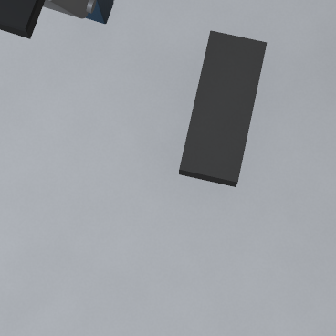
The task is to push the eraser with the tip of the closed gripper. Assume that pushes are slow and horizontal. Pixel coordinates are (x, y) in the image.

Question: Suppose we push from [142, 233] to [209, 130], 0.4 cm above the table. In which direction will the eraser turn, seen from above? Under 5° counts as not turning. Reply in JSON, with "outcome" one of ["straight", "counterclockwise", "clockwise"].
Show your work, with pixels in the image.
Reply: In the image, it goes mostly up.
The center of mass is at [222, 108].
The push's line passes through the center of mass.
Pushing up, through the center of mass, slides it with almost no turn.
Answer: {"outcome": "straight"}
